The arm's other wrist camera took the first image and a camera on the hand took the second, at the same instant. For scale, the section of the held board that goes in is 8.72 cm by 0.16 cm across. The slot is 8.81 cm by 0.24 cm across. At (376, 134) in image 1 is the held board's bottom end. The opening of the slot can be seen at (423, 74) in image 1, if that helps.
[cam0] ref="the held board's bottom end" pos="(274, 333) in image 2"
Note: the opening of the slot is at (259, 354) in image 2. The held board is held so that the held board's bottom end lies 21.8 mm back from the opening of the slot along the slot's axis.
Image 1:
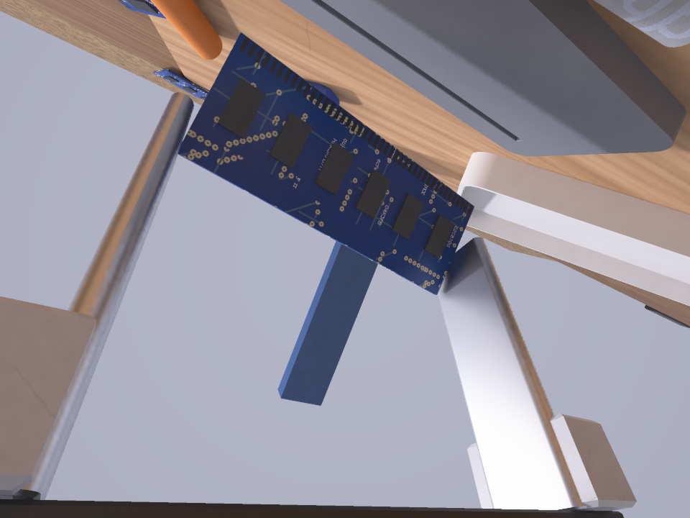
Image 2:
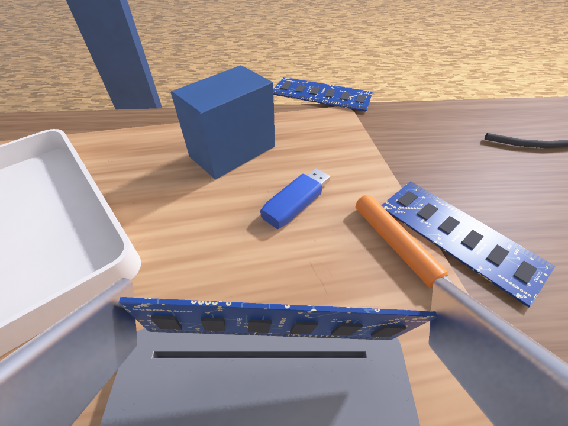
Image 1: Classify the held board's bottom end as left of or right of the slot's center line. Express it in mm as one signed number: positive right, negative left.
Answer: -6
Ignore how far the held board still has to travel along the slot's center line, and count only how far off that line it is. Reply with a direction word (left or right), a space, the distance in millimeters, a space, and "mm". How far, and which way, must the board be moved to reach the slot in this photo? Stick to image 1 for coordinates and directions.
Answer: right 6 mm
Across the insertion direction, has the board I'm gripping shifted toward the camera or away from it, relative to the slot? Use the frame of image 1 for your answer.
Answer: It has shifted toward the camera.
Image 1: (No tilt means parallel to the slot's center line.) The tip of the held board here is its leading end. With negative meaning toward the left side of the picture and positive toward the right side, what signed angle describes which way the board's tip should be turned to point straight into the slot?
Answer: -3°
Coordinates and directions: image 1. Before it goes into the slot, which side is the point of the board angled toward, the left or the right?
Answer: It's angled toward the right.
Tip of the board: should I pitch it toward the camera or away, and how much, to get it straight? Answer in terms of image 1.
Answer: Toward, 10°
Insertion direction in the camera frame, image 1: [0.37, -0.93, -0.06]
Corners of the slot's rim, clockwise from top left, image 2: (157, 351), (362, 351), (363, 357), (155, 357)
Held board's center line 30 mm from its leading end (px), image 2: (284, 310)
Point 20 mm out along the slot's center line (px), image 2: (256, 337)
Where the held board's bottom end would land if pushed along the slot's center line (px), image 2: (275, 352)
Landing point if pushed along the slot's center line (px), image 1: (404, 63)
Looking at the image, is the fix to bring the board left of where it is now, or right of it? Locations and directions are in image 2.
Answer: The fix is to bring it left.
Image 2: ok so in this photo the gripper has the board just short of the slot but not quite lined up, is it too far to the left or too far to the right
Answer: too far to the right
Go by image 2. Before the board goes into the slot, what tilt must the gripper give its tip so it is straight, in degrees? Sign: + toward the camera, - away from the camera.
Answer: +9°
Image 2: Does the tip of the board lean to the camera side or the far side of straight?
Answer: It leans to the far side, by 9°.
